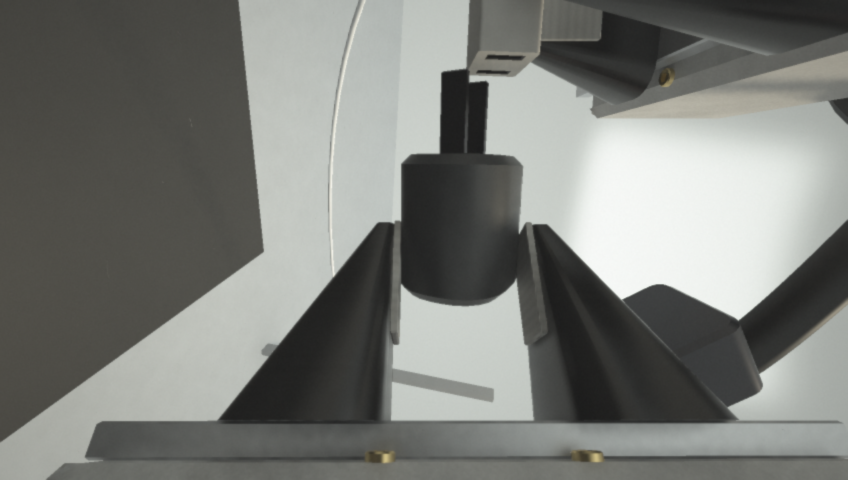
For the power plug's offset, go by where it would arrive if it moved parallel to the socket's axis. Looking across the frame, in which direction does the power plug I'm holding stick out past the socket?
To the left.

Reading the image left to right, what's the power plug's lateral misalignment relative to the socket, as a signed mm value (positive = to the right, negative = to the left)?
-7.5 mm

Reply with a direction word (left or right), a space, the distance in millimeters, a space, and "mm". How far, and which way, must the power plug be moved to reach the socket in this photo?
right 7.5 mm

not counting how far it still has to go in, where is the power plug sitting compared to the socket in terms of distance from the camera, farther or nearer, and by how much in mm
nearer, 1.3 mm
